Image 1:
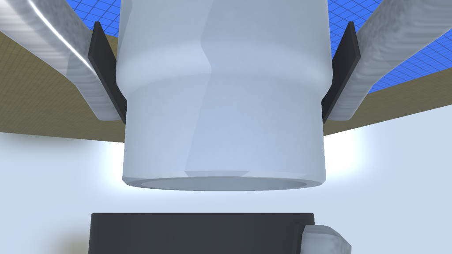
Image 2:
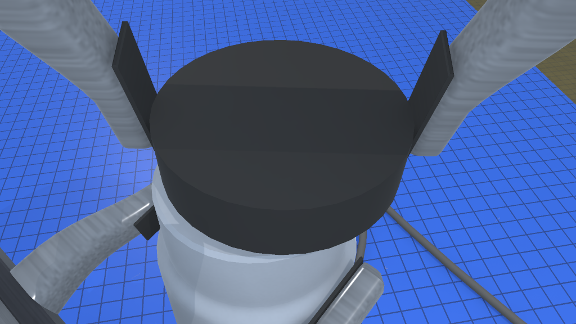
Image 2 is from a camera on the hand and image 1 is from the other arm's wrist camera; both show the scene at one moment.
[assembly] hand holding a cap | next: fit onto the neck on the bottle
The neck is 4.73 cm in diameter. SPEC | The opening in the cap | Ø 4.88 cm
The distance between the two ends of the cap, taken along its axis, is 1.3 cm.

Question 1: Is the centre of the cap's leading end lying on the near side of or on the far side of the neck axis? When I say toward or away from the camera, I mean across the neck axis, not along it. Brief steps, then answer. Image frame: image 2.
Image 2: leading end at [281, 155], neck at [255, 172]
Image 1: leading end at [204, 212], neck at [224, 185]
Let g be the gap along the axis, d the offset away from image 2's camera, and s the offset to the right in image 2
s ≈ 5.8 mm
In image 2 it looks 3.7 mm out along the axis: 0.69 g + 0.73 d - 0.03 s = 3.7
In image 1 it looks 6.6 mm out along the axis: 1.0 g + 0.05 d + 0.05 s = 6.6
Solving: g = 6.3 mm, d = -0.7 mm
=> near side

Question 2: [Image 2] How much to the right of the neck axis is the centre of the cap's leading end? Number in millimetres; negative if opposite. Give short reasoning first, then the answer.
Leading end at [281, 155], neck at [255, 172]
Gap along the axis ≈ 6.3 mm
Pushed straight on, it lands at [280, 174]
Its miss has a component of 25.3 px right
Scale that way ≈ 4.34 px/mm
Offset = 25.3 / 4.34 = 5.8 mm
=> 5.8

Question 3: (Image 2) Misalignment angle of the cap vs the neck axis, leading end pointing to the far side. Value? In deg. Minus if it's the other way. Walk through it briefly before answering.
Leading end at [281, 155]
10 mm back along its center line: [282, 120]
If it were straight, that would be at [282, 120]
The difference has a component of 0.0 px to the near side
At about 3.17 px/mm, that's 0.0 / 3.17 = 0.0 mm
Its back end leans asin(0.0 / 10) = 0° that way
=> 0
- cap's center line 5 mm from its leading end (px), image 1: [204, 234]
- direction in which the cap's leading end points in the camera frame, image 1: [0.00, -0.97, 0.23]
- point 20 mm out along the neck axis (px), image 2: [253, 103]
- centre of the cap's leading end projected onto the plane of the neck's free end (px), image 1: [204, 186]
